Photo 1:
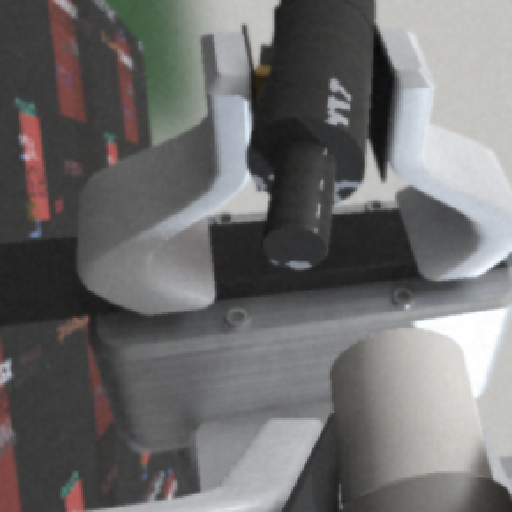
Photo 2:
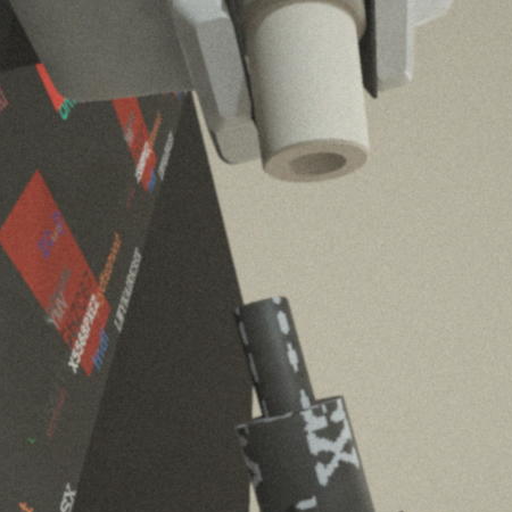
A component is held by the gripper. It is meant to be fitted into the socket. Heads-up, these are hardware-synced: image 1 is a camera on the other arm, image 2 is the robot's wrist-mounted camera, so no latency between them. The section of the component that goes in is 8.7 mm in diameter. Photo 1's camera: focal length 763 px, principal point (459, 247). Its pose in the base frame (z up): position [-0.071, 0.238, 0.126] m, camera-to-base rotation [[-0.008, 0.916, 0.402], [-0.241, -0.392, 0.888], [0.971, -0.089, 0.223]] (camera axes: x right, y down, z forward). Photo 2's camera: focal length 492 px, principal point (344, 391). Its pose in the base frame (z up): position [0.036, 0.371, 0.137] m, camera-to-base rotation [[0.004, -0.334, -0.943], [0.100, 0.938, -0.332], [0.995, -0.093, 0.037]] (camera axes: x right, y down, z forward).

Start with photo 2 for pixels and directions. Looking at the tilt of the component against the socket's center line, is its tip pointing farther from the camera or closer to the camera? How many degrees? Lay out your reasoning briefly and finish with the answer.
Tip at (260, 304)
30 mm back along its center line: (312, 490)
If it were straight, that would be at (286, 494)
The difference has a component of 1.8 px closer to the camera
At about 1.84 px/mm, that's 1.8 / 1.84 = 1.0 mm
Its tail end leans asin(1.0 / 30) = 2° that way, so its tip points farther from the camera
=> 2 deg farther
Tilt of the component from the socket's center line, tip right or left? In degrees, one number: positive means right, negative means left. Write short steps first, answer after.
Tip at (260, 304)
30 mm back along its center line: (312, 490)
If it were straight, that would be at (286, 494)
The difference has a component of 26.7 px right
At about 6.39 px/mm, that's 26.7 / 6.39 = 4.2 mm
Its tail end leans asin(4.2 / 30) = 8° that way, so its tip points left
=> -8
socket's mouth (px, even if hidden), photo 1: (398, 366)
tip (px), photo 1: (294, 248)
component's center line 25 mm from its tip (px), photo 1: (311, 130)
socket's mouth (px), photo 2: (316, 164)
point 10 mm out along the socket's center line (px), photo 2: (325, 233)
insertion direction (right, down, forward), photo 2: [-0.12, -0.99, -0.10]
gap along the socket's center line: 19.2 mm
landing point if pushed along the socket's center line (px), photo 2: (242, 174)
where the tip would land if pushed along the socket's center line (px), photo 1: (302, 372)
